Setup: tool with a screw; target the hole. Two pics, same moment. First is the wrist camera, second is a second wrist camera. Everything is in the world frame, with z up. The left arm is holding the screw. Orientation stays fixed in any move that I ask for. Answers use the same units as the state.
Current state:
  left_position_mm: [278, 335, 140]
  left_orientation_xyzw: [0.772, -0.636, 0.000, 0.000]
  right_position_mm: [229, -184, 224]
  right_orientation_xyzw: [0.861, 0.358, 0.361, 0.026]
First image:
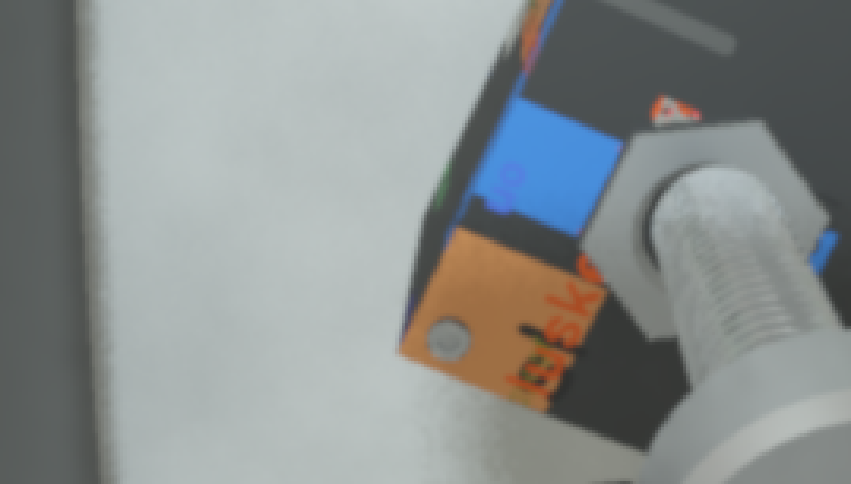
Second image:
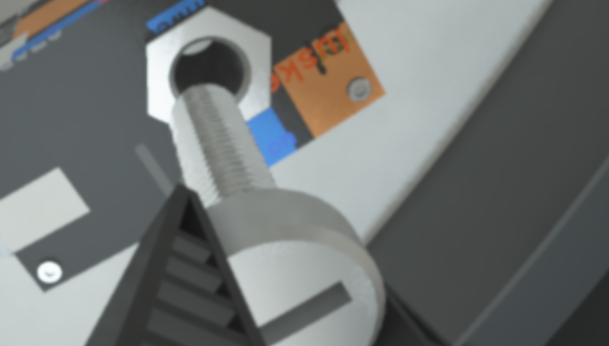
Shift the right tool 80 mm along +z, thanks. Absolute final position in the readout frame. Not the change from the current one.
[229, -184, 304]
